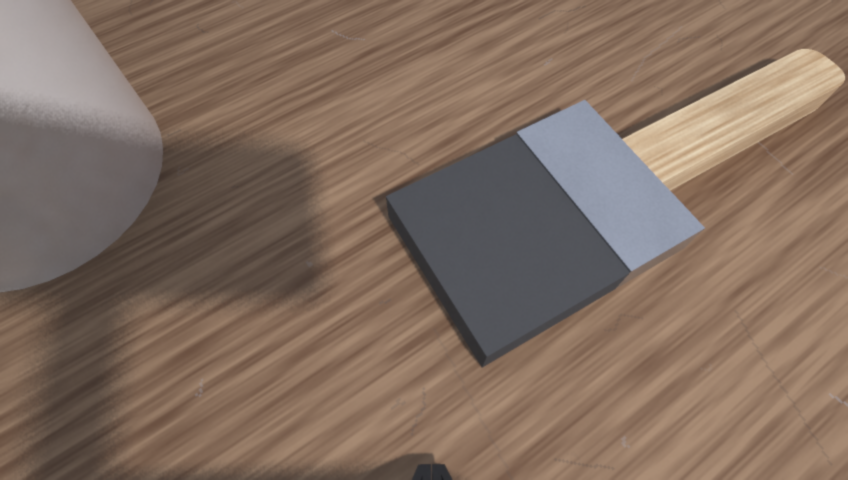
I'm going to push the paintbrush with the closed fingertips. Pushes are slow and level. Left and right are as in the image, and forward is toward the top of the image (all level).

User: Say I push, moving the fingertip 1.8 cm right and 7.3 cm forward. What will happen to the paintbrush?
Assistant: It slides, and turns clockwise by about 15° (seen from above).

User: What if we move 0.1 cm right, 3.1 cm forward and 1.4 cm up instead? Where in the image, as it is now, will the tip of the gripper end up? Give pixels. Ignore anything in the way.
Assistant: [436, 327]
